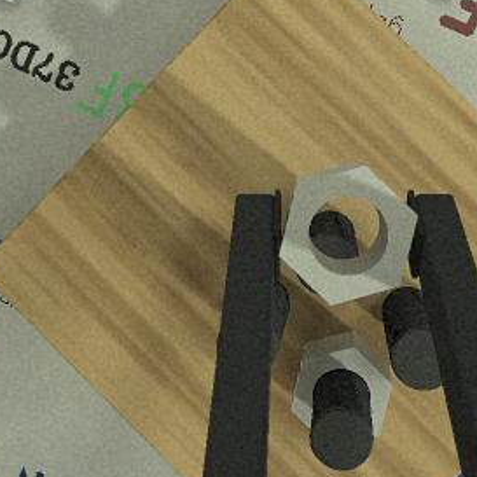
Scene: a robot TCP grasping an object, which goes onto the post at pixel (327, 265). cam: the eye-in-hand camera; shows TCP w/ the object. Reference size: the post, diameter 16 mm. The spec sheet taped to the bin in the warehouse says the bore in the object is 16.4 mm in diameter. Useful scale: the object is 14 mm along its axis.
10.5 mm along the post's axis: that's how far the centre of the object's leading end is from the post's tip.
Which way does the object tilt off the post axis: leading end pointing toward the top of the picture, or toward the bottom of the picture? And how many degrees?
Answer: 0°

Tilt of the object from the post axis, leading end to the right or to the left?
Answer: left

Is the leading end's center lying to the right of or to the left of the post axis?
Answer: right

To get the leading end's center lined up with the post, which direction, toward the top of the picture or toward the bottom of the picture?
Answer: down

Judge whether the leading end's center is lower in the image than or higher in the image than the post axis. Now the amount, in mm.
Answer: 12.2 mm higher
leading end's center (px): [343, 223]
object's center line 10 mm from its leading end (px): [346, 232]
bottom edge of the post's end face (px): [327, 295]
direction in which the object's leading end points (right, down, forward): [0.00, -0.02, 1.00]
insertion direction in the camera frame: [0.07, -0.02, 1.00]
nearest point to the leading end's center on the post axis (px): [326, 277]
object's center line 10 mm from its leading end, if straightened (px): [343, 232]
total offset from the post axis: 12.8 mm
